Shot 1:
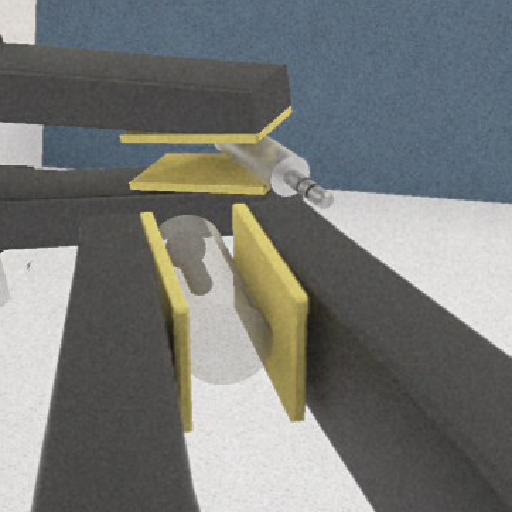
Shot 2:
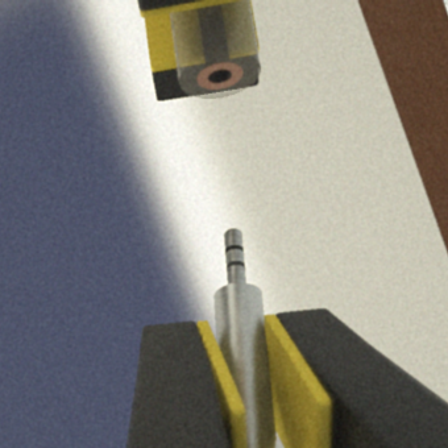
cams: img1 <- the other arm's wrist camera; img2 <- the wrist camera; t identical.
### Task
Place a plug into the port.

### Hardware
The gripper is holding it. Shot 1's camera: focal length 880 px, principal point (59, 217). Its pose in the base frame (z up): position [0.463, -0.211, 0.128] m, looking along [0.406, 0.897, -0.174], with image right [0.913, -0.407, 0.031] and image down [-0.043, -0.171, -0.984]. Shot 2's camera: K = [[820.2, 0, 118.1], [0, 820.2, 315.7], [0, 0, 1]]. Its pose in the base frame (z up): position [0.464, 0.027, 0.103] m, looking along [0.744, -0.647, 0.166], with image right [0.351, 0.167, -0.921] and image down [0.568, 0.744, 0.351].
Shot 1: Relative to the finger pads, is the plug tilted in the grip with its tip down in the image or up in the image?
Down

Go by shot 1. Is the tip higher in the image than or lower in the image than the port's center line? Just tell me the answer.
Higher

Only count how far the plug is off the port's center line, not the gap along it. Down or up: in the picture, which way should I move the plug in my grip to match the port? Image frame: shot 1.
down

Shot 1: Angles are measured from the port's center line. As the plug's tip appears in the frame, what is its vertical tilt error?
Tip tilted down

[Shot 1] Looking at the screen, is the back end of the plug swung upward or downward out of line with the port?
upward

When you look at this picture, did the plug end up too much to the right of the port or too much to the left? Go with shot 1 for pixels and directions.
right

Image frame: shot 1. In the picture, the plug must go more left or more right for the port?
More left
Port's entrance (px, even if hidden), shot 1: (185, 249)
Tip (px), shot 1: (327, 202)
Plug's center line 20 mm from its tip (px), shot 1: (275, 166)
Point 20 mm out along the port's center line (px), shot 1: (167, 209)
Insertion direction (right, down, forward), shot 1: [0.04, 0.36, -0.93]
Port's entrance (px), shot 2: (219, 76)
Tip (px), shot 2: (232, 231)
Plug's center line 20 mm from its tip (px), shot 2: (240, 324)
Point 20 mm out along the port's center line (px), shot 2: (237, 189)
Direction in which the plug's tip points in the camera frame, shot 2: [0.00, -0.87, 0.49]
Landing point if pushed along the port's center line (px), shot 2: (222, 161)
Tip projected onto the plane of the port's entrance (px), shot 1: (354, 231)
